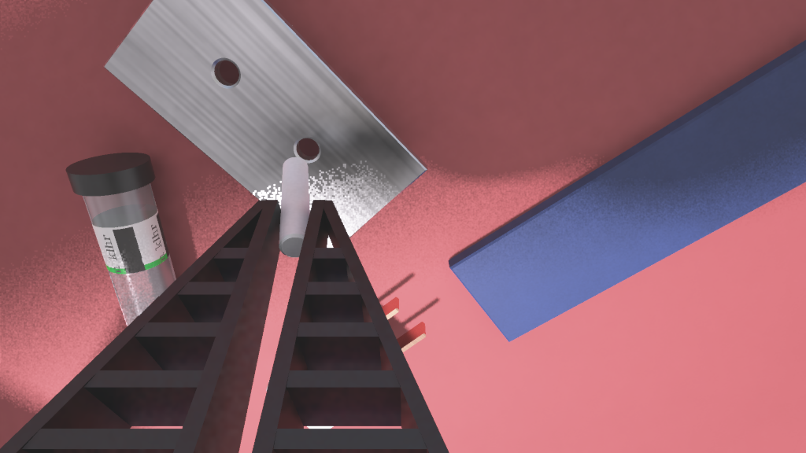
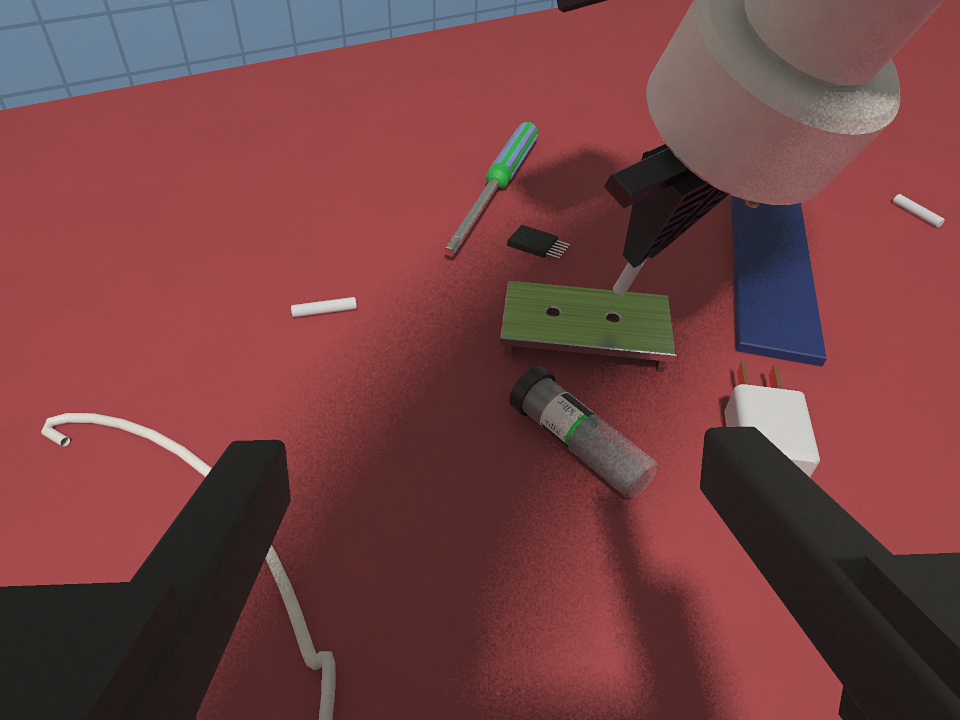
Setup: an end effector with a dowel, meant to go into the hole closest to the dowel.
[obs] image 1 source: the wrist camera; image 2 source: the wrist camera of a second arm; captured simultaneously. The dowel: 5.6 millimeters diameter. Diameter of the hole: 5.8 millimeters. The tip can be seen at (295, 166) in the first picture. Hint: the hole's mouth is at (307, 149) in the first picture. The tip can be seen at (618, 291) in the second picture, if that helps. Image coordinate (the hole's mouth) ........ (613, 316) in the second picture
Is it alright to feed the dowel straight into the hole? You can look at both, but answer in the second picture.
Not yet. Swing the dowel's back end 16.1° to the left, pivoting on its tip. Then push it straight in.
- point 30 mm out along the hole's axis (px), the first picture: (277, 193)
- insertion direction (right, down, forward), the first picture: [0.00, -0.43, 0.90]
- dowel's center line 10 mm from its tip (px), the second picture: (629, 273)
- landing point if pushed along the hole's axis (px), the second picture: (613, 316)
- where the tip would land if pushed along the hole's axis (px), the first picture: (307, 149)
